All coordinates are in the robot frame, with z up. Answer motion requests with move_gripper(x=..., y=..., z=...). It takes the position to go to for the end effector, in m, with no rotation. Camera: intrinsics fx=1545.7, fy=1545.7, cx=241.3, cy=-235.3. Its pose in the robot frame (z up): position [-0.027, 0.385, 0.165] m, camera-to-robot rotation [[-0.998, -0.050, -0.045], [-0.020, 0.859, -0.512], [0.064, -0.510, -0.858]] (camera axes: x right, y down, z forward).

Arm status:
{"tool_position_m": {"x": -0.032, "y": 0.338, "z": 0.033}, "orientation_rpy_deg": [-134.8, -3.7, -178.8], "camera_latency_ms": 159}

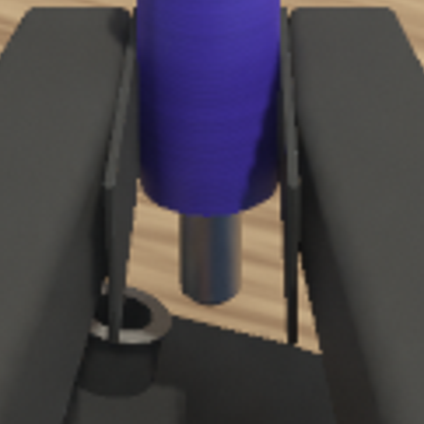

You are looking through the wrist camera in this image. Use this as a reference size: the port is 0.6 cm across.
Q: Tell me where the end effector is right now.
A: {"x": -0.032, "y": 0.338, "z": 0.033}
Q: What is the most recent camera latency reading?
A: 159 ms
